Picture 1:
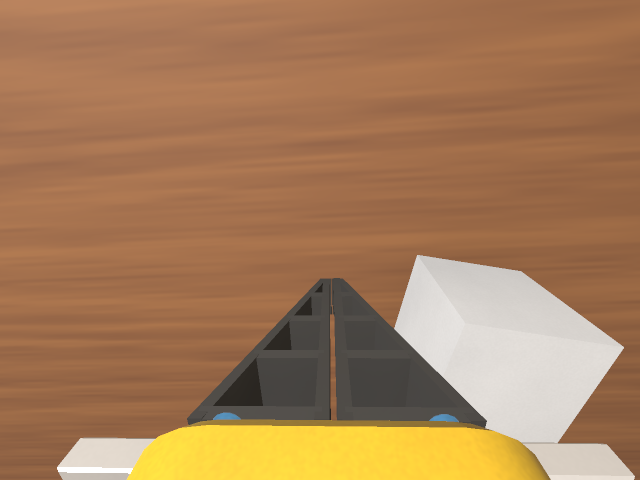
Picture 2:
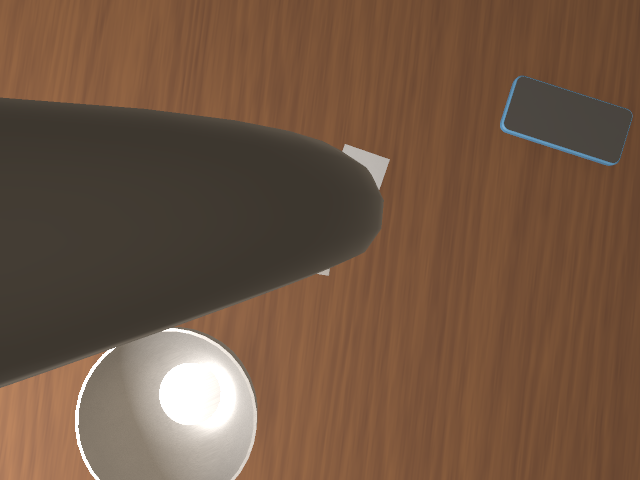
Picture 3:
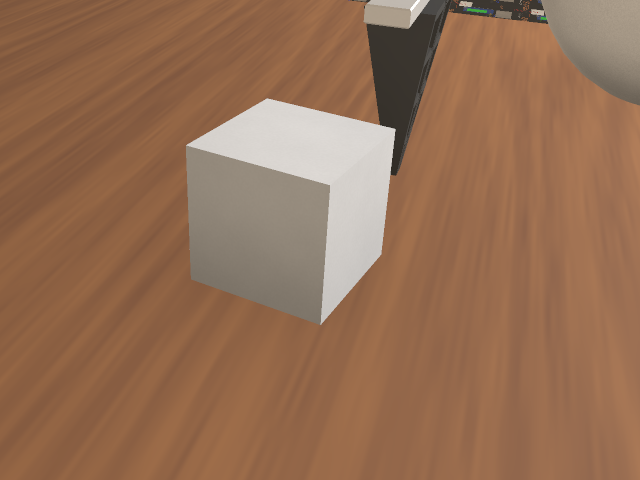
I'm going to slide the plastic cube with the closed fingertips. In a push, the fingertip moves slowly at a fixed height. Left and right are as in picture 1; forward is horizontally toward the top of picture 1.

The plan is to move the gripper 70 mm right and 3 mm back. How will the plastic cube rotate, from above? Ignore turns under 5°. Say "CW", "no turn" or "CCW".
CW

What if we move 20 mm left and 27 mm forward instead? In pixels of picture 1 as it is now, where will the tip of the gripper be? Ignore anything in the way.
[281, 222]

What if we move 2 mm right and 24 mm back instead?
[335, 327]

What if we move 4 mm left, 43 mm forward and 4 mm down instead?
[321, 180]

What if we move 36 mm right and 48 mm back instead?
[404, 370]
